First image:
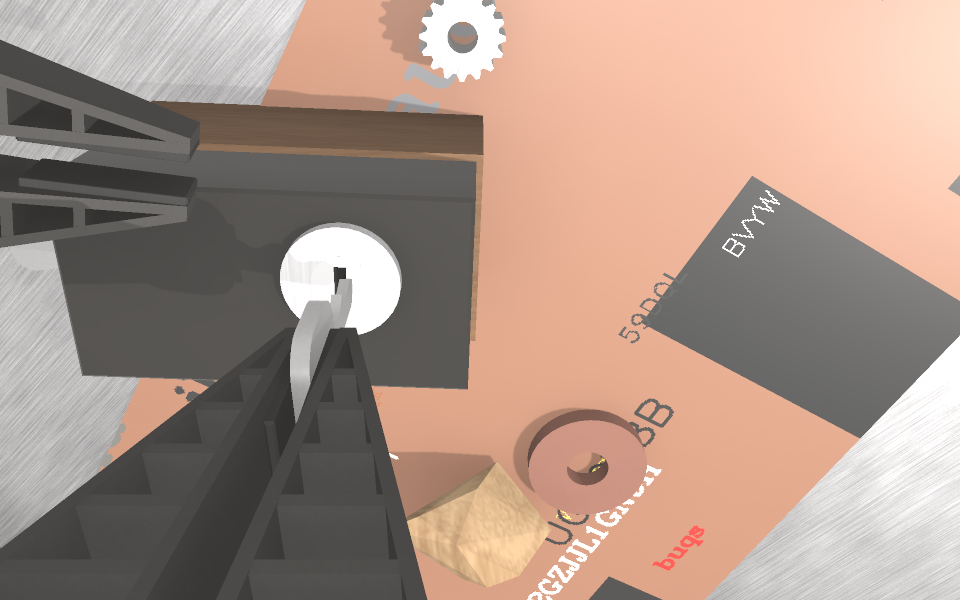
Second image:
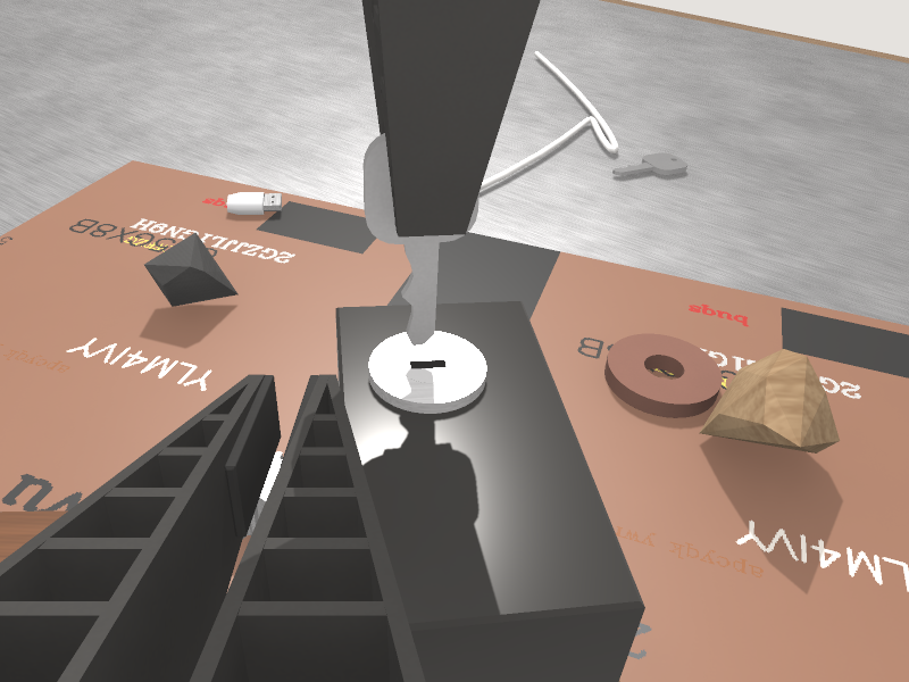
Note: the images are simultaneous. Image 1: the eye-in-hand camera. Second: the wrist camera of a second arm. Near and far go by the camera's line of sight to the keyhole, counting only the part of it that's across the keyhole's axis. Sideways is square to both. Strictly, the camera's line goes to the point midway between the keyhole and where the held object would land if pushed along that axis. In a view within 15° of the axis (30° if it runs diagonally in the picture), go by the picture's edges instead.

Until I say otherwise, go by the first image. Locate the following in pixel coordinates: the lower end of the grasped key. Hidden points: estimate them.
[347, 283]

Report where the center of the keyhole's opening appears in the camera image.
[340, 283]

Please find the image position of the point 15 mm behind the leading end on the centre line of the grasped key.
[337, 313]

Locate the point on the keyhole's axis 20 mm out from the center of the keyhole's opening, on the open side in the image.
[325, 324]

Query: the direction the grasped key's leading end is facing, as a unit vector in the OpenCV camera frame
[-0.01, -0.44, 0.90]

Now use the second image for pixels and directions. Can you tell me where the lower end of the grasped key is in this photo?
[417, 342]

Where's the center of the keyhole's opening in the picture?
[428, 364]

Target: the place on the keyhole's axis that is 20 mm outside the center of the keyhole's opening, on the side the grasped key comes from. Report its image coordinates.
[431, 294]

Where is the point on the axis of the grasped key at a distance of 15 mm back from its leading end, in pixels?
[418, 288]

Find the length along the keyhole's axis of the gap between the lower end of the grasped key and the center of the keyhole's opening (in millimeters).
5.0

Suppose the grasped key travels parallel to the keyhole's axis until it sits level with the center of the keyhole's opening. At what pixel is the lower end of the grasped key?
[416, 358]

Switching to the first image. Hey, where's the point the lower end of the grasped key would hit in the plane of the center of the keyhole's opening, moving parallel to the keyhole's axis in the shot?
[350, 274]

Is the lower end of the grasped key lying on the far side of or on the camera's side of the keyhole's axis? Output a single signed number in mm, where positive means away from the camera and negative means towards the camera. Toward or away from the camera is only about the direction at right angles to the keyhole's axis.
-3.2

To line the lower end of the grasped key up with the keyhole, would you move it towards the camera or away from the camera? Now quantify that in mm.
3.2 mm away

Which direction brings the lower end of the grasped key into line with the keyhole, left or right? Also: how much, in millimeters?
1.5 mm left

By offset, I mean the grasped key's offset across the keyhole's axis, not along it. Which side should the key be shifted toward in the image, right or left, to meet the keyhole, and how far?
Left, 1.5 mm
